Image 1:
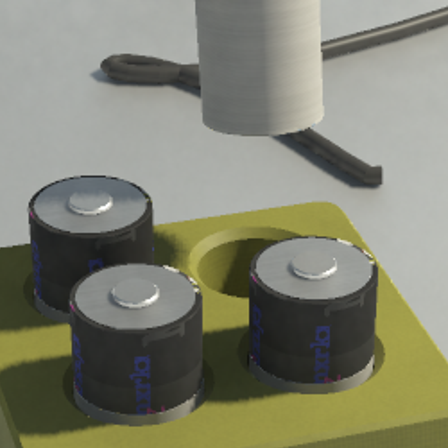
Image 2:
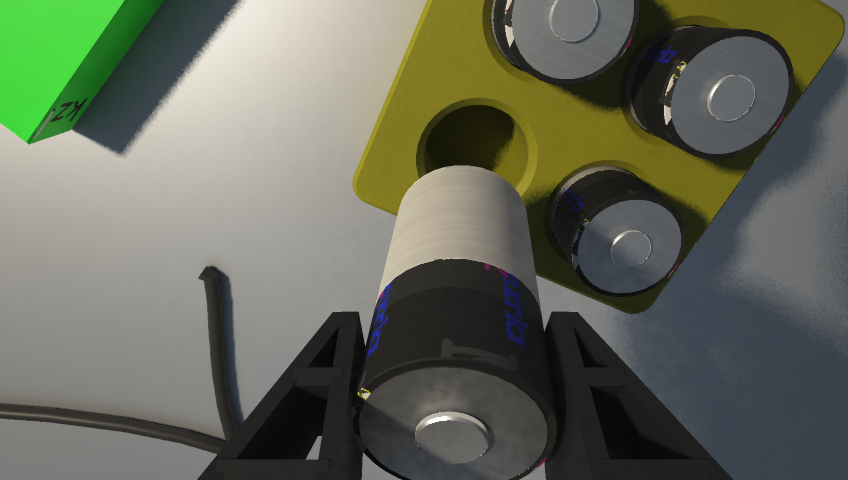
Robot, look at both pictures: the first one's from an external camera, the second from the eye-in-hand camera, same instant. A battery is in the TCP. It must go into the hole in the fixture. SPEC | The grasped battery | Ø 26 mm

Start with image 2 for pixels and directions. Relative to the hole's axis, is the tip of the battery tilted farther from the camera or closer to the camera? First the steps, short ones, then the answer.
Tip at (461, 222)
50 mm back along its center line: (451, 433)
If it were straight, that would be at (489, 380)
The difference has a component of 49.8 px farther from the camera
At about 6.66 px/mm, that's 49.8 / 6.66 = 7.5 mm
Its back end leans asin(7.5 / 50) = 9° that way, so its tip points closer to the camera
Final answer: Closer

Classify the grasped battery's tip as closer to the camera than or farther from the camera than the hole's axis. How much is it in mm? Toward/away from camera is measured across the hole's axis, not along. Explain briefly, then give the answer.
Image 2: tip at (461, 222), hole at (476, 159)
Image 1: tip at (262, 119), hole at (257, 261)
Let g be the gap along the axis, d the offset away from image 2's camera, and s the offset to the right in image 2
s ≈ -6.7 mm
In image 2 it looks 10.9 mm out along the axis: 0.27 g + 0.96 d + 0.09 s = 10.9
In image 1 it looks 30.4 mm out along the axis: 0.85 g + 0.28 d - 0.45 s = 30.4
Solving: g = 31.2 mm, d = 3.2 mm
Final answer: 3.2 mm farther

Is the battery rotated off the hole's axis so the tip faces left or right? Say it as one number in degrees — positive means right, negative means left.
7
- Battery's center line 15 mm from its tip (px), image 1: (259, 50)
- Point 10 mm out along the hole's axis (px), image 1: (257, 222)
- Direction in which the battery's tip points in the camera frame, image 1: [0.03, 0.89, 0.46]
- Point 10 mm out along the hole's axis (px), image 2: (480, 170)
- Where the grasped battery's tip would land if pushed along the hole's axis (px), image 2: (453, 178)
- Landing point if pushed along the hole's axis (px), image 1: (261, 244)

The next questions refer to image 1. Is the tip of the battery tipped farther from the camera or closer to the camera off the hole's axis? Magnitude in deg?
11° closer

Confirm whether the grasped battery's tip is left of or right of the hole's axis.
Right

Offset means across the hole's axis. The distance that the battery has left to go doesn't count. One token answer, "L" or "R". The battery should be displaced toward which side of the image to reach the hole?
L
